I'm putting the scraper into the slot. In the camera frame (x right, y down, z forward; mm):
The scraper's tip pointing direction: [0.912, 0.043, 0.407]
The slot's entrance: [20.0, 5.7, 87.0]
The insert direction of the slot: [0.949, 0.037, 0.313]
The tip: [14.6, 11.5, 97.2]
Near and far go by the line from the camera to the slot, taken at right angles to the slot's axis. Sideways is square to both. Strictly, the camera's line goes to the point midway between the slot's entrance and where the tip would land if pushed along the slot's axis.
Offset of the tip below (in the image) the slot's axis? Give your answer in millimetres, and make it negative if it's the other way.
+4.9

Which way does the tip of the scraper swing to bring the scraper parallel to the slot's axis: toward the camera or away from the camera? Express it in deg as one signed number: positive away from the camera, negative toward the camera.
-5.8

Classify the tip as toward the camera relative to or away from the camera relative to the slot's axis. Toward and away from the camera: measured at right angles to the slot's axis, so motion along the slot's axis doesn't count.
away
